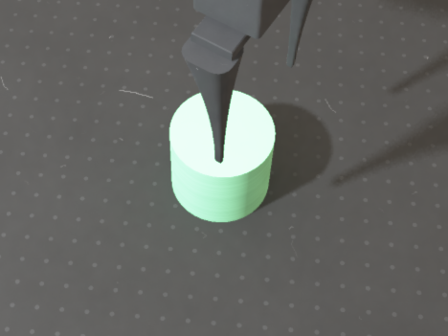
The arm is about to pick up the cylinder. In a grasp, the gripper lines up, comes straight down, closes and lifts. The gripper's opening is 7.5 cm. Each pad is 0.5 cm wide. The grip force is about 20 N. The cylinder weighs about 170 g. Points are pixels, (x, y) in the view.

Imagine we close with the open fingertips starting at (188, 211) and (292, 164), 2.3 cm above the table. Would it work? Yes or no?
No
